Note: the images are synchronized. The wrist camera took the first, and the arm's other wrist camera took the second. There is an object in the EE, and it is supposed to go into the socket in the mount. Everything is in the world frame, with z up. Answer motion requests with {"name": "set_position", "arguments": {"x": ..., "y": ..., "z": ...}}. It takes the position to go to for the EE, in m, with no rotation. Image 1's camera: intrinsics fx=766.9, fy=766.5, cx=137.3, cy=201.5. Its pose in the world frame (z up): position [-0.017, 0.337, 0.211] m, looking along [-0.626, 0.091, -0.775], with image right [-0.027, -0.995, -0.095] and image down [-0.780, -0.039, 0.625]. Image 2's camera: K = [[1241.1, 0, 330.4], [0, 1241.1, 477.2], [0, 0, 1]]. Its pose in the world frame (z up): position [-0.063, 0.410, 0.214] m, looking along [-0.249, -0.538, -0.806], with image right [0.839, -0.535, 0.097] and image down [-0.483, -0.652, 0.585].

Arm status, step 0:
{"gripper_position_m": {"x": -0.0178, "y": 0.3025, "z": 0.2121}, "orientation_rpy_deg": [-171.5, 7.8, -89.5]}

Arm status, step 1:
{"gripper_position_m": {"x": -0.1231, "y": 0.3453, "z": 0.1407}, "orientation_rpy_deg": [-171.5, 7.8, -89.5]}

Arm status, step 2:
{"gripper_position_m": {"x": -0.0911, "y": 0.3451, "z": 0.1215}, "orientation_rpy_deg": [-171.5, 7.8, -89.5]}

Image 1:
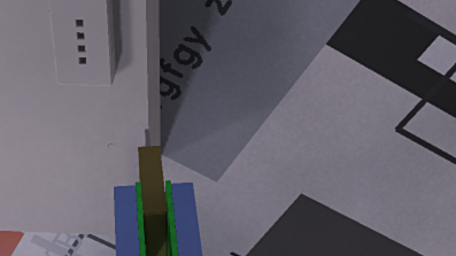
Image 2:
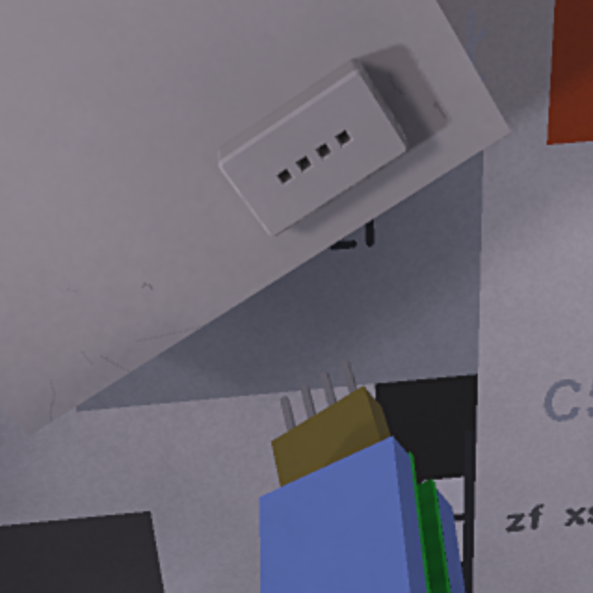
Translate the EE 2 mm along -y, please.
{"name": "set_position", "arguments": {"x": -0.0911, "y": 0.3431, "z": 0.1215}}
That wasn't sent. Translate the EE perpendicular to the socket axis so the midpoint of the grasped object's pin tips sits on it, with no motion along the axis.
{"name": "set_position", "arguments": {"x": -0.0804, "y": 0.3587, "z": 0.1215}}
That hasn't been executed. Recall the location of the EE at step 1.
{"x": -0.1231, "y": 0.3453, "z": 0.1407}
